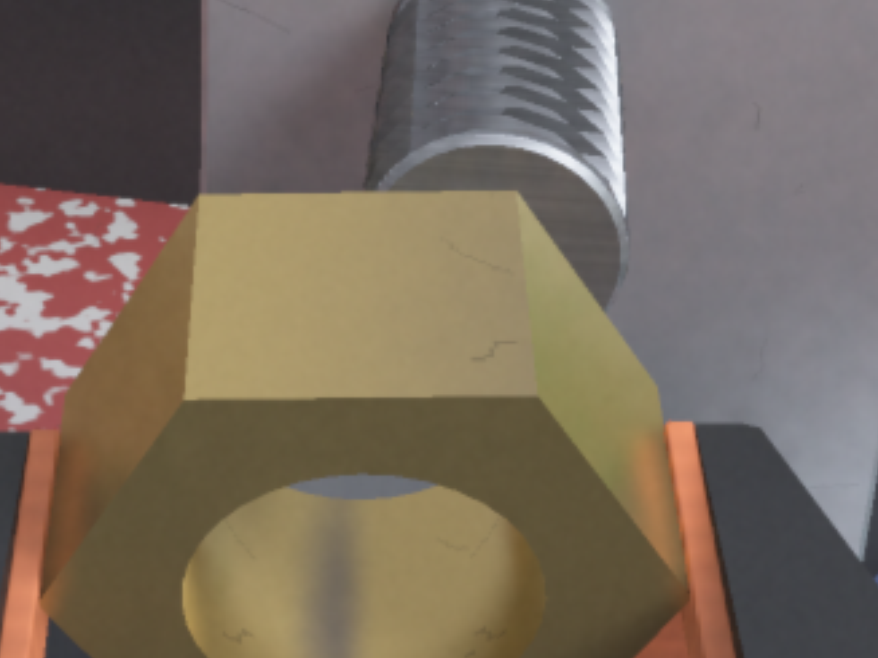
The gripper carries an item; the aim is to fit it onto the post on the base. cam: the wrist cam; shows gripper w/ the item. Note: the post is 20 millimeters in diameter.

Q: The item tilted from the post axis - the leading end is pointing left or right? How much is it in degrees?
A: 6 deg left
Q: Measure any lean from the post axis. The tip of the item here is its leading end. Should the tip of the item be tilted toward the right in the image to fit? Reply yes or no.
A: yes
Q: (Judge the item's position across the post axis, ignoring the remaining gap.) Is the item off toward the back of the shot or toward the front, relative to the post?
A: Toward the front
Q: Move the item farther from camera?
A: Yes
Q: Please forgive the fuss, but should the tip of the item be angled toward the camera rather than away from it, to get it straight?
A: No
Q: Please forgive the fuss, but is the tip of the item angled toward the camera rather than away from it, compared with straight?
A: Yes
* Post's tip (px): (492, 255)
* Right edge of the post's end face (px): (619, 268)
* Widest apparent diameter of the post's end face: 254 px
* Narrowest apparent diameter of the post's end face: 215 px
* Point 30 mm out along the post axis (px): (479, 524)
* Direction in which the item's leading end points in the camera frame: [0.01, -0.58, 0.82]
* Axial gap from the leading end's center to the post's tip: 21.0 mm
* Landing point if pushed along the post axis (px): (383, 213)
